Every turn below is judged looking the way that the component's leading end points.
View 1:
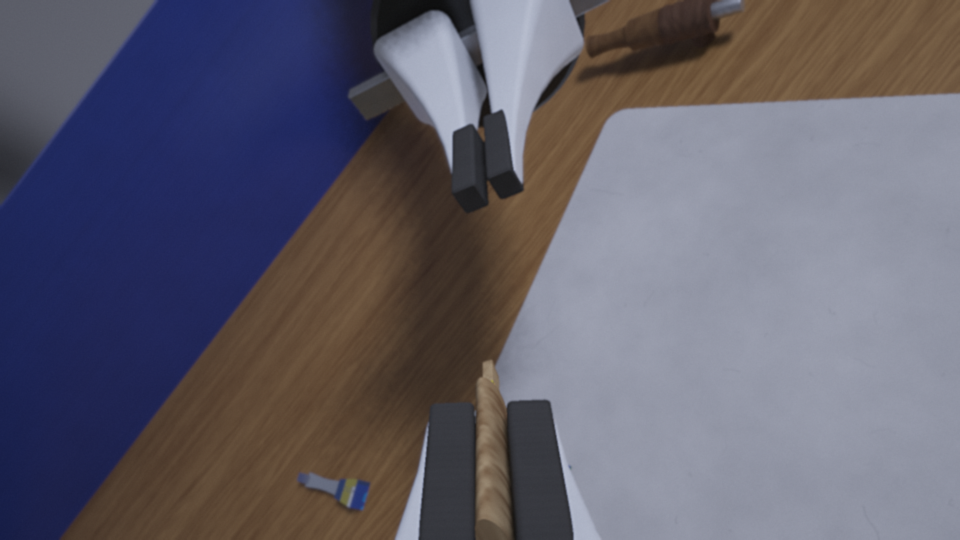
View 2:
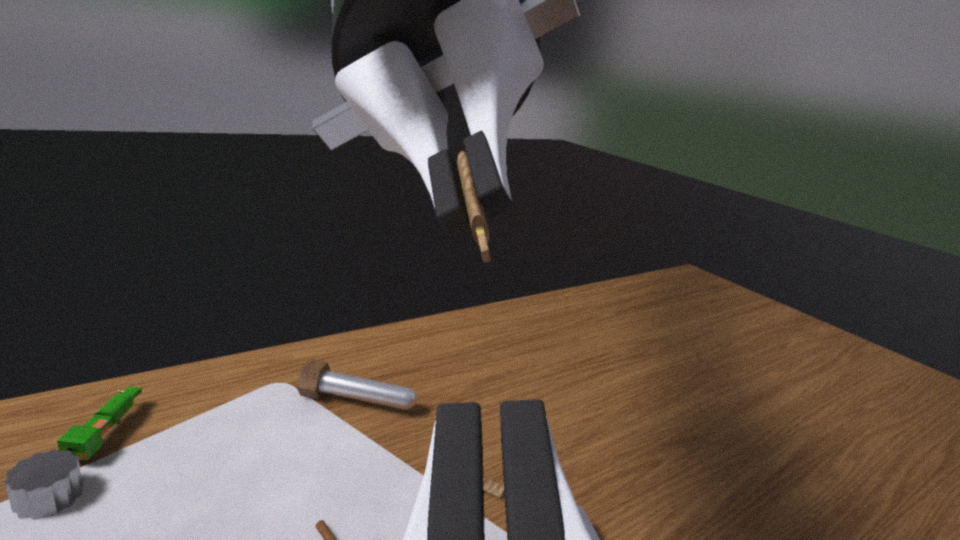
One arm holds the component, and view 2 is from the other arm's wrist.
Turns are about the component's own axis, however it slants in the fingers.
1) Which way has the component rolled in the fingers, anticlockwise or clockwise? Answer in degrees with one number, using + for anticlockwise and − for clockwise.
+17
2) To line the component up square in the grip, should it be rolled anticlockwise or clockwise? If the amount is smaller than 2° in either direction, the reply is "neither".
Clockwise
